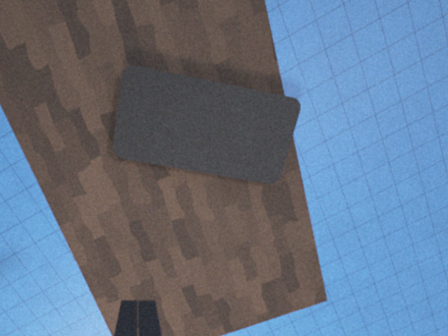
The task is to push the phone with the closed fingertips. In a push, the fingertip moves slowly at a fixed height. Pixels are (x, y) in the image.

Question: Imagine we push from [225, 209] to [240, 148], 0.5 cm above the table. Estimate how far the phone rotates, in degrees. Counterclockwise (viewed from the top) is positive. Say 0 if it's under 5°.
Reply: 20
